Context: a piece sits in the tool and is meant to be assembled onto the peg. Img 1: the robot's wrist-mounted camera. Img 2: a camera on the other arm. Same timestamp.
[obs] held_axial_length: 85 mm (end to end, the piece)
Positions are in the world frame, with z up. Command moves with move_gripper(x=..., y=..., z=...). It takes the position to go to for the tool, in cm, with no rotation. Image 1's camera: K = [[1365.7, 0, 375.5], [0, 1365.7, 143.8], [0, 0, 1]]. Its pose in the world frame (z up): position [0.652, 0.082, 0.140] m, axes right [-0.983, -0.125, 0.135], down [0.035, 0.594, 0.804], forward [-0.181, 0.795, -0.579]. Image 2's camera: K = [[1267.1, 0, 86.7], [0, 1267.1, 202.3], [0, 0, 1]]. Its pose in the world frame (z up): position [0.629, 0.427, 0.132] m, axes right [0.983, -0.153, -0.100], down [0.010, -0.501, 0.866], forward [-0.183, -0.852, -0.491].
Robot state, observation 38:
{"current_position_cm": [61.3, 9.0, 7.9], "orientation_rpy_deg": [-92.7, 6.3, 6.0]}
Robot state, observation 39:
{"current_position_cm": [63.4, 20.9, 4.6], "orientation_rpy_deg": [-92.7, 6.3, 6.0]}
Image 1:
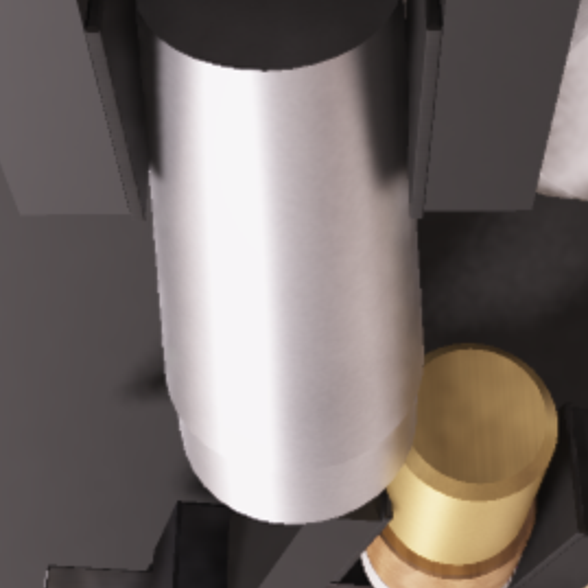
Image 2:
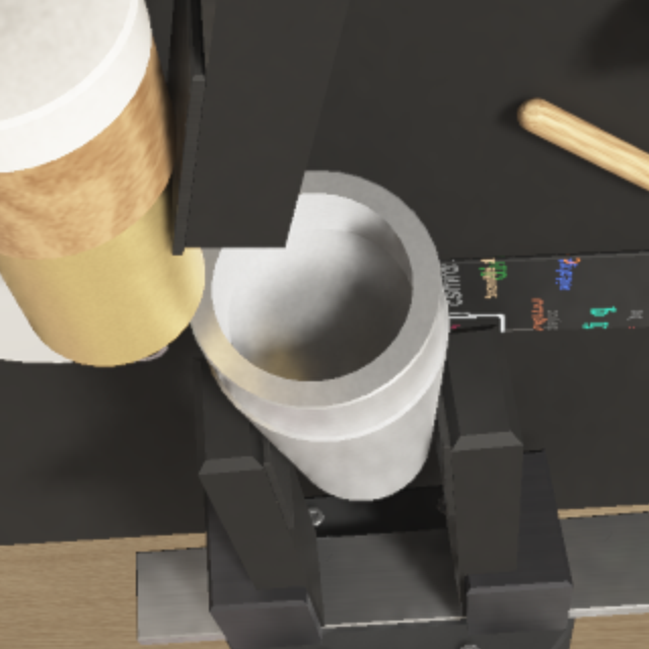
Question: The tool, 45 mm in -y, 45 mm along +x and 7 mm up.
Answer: move_gripper(x=67.9, y=16.4, z=5.3)
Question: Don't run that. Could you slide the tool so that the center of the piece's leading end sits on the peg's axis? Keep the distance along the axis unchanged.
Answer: move_gripper(x=60.7, y=20.7, z=4.7)
